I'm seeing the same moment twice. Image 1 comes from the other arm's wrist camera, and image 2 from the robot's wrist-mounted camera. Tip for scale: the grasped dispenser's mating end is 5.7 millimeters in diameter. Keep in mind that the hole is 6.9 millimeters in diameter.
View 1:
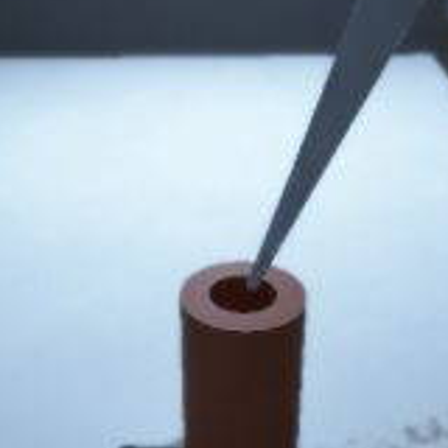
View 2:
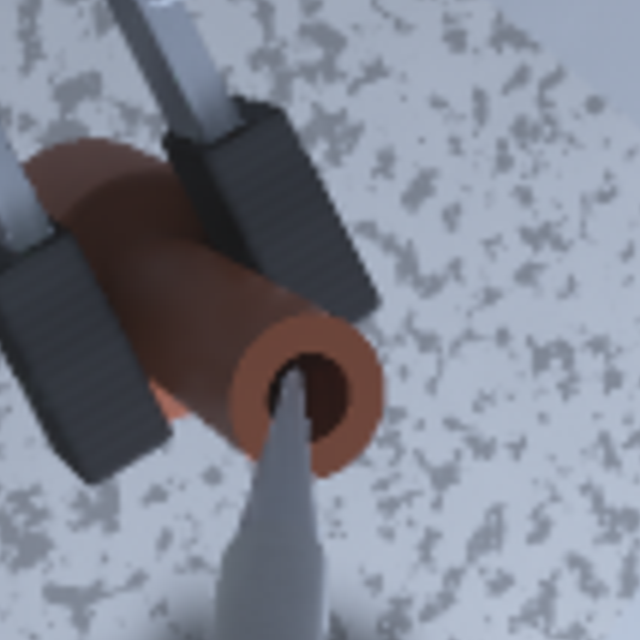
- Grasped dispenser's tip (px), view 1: (251, 285)
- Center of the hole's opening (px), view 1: (242, 293)
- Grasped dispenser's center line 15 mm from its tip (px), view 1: (313, 158)
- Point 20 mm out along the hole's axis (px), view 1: (246, 107)
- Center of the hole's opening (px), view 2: (308, 397)
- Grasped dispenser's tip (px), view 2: (294, 376)
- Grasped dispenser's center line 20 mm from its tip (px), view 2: (285, 460)
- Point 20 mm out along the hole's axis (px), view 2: (399, 457)
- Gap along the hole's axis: 3 mm
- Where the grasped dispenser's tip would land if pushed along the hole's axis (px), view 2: (282, 368)
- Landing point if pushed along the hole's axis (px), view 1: (251, 311)

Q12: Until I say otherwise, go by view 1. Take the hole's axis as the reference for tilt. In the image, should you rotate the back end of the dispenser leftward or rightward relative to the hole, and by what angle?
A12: Leftward, 19°

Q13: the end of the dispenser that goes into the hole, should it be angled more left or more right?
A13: right

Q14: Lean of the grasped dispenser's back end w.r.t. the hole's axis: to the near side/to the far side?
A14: Near side

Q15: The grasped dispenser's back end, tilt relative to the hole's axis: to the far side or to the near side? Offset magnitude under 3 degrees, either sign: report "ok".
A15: Near side

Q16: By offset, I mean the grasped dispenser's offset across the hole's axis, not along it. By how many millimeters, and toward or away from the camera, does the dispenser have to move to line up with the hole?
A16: 3 mm away from the camera.

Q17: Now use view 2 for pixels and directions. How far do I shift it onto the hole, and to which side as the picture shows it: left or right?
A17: 2 mm to the right

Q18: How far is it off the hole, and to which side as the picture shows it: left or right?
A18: 2 mm to the left
